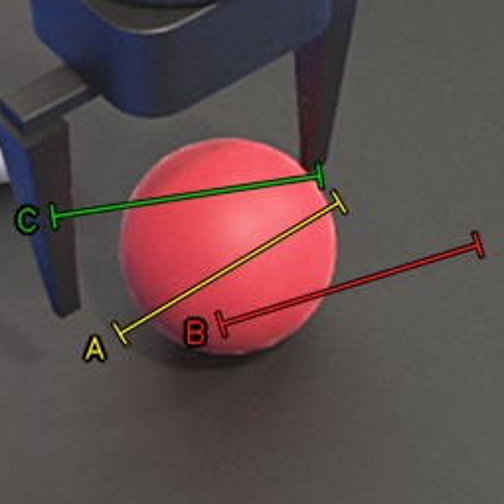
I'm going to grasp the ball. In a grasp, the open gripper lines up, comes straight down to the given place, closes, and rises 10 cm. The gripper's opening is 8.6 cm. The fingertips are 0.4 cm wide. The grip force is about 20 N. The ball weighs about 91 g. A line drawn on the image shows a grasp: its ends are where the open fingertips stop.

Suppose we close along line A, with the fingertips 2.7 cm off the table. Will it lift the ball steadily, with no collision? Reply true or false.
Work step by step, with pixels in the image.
Open fingertips: [120, 333] and [339, 202]
Way in: clear.
The fingers overlap it by 3.9 cm from their tips.
Width at the pads: 6.5 cm
Once gripped, the pads press on it head-on.
Weight: about 91 g
Center of mass: [227, 246], 0.3 cm horizontally from the middle of where it's gripped
The pads can hold that.
Answer: true
